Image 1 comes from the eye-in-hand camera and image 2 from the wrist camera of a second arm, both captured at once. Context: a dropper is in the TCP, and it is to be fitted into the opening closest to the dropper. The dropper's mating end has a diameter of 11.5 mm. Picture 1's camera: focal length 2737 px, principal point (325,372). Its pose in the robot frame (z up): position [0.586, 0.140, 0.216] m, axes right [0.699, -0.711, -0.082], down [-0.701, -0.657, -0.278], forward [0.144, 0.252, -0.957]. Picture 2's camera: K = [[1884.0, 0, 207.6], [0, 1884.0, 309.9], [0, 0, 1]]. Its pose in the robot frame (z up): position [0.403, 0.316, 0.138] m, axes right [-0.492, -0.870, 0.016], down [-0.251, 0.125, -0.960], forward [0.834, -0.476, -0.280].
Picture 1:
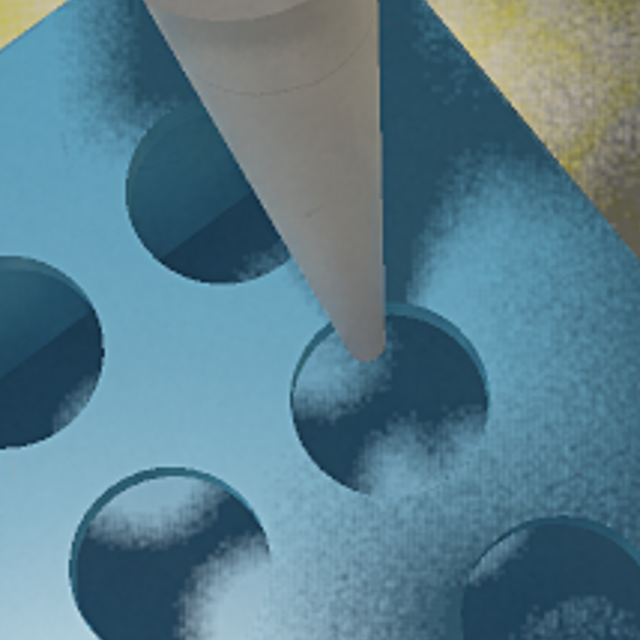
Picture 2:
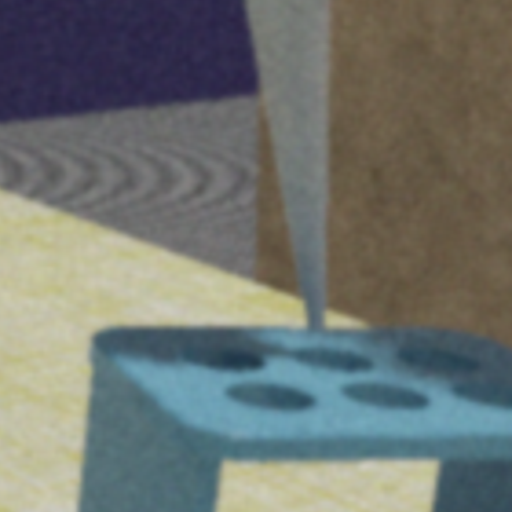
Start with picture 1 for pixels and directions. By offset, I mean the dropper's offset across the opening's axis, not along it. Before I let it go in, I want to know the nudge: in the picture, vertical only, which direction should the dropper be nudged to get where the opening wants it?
Down

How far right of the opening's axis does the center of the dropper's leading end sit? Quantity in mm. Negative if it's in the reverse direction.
-1

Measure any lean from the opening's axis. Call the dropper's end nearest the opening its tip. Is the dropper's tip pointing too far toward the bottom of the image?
Yes

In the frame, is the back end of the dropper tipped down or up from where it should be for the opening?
up

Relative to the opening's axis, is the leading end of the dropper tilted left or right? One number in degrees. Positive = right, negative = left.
+6
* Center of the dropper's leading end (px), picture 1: (365,343)
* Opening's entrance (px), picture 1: (390,398)
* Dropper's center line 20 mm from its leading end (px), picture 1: (323,195)
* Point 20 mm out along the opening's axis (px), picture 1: (392,327)
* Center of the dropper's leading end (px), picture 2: (316,329)
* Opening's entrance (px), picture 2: (332,359)
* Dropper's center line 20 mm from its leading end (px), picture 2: (304,188)
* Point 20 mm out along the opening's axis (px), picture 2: (351,219)
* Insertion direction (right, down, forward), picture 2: [-0.11, 0.96, 0.24]
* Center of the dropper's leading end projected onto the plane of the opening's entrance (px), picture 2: (312,358)
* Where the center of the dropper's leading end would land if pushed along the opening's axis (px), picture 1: (366,358)

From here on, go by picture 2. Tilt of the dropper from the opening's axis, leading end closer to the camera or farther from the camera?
Farther

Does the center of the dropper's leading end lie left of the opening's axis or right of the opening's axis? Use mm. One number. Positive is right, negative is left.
-3
